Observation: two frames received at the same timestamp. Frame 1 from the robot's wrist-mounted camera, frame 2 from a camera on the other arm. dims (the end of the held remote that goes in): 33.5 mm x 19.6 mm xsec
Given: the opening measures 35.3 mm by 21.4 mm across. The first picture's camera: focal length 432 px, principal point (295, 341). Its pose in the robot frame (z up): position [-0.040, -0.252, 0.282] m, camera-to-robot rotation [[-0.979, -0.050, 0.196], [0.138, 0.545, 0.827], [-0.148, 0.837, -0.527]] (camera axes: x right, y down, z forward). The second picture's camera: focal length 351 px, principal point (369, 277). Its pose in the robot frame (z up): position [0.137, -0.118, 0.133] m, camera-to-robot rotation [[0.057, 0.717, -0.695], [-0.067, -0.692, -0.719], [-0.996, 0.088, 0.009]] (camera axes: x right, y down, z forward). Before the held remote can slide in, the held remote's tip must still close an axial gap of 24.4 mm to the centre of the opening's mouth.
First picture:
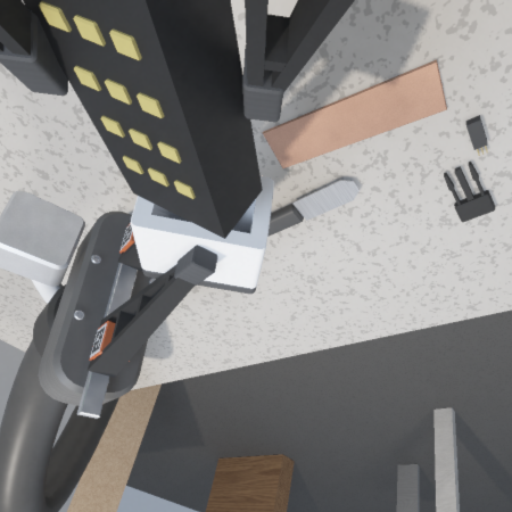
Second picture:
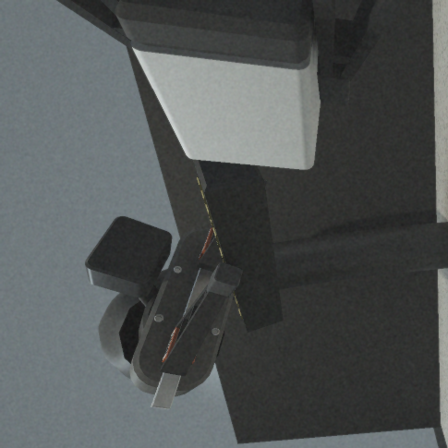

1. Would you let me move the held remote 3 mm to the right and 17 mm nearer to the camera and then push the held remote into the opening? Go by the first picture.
No. That move goes the wrong way. Tilt the held remote's tail end 14° to the right, pivoting on its tip. Roll it 26° anticlockwise, as seen from its tail end. Shift the held remote 3 mm to the right and 17 mm further from the camera. Then guide it straight in.
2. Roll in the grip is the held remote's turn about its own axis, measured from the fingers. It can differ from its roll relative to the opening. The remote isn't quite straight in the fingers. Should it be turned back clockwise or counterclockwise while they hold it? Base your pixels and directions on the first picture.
It should be turned back counterclockwise, 29 degrees.
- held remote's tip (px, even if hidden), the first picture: (198, 194)
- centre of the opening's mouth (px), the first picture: (206, 200)
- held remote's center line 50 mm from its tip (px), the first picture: (132, 16)
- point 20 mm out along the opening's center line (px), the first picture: (207, 160)
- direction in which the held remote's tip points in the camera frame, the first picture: [0.05, 0.37, 0.93]
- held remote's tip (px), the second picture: (222, 154)
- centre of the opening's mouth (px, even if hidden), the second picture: (262, 102)
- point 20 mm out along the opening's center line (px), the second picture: (271, 151)
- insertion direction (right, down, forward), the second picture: [0.12, -0.40, -0.91]
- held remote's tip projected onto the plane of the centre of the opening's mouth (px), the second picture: (200, 94)
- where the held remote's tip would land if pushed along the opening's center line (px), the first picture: (199, 240)
